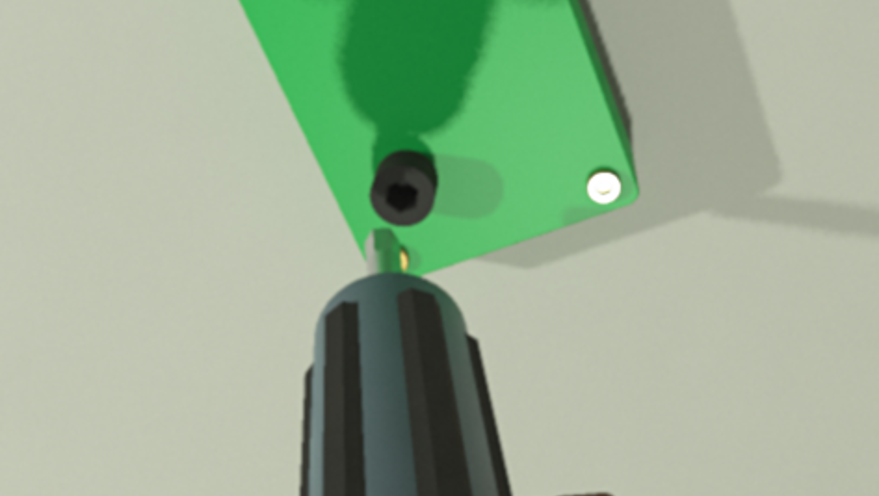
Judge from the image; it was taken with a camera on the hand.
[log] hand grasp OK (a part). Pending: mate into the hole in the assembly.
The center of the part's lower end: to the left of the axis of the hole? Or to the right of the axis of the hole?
left

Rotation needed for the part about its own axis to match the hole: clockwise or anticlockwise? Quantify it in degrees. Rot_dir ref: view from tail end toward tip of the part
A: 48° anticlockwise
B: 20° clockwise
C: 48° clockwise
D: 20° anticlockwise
D

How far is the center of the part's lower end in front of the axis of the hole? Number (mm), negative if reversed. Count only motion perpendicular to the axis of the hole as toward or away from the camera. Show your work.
Tip at (382,240), hole at (402,196)
Gap along the axis ≈ 13.1 mm
Pushed straight in, it lands at (391,209)
Its miss has a component of 15.4 px away from the viewer
Scale that way ≈ 5.22 px/mm
Offset = 15.4 / 5.22 = 3.0 mm
Answer: -3.0

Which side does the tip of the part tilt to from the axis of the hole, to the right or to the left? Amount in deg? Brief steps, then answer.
Tip at (382,240)
50 mm back along its center line: (395,394)
If it were straight, that would be at (335,400)
The difference has a component of 56.3 px to the right
At about 7.64 px/mm, that's 56.3 / 7.64 = 7.4 mm
Its tail end leans asin(7.4 / 50) = 9° that way, so its tip points to the left
Answer: left, 9°

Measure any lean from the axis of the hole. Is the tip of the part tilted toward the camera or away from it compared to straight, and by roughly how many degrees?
Away from the camera, 3°

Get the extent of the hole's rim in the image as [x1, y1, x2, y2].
[386, 181, 417, 212]

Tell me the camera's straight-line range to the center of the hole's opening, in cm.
21.4 cm

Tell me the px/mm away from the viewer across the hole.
5.3

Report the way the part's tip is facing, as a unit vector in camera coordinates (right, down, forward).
[-0.05, -0.47, 0.88]

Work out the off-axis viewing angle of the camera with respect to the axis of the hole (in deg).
24°

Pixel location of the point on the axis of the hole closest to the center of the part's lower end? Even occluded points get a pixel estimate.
(393,227)
